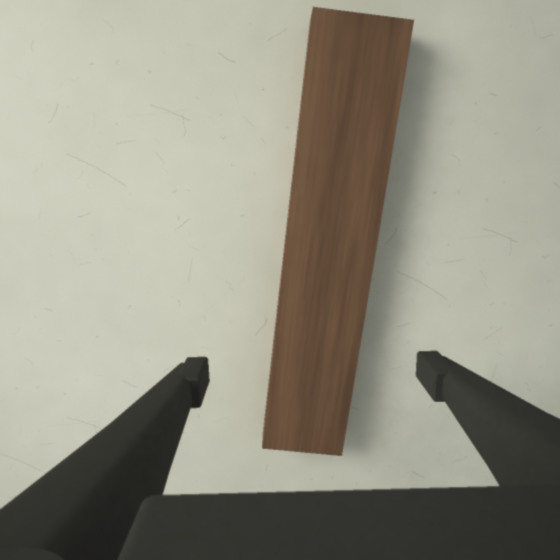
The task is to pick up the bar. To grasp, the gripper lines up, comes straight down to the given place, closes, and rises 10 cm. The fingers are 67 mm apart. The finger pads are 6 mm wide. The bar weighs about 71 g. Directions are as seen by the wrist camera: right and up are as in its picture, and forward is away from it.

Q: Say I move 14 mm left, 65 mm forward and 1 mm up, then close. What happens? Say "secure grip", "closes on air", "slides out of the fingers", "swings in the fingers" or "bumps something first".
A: bumps something first

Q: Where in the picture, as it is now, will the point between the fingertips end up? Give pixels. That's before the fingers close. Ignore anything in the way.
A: (271, 337)

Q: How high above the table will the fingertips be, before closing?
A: 6 mm

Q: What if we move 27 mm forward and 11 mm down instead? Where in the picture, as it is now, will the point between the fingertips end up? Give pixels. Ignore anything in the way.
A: (307, 381)

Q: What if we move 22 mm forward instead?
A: (307, 355)

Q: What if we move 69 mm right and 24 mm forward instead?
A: (486, 353)

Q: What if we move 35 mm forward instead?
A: (305, 348)
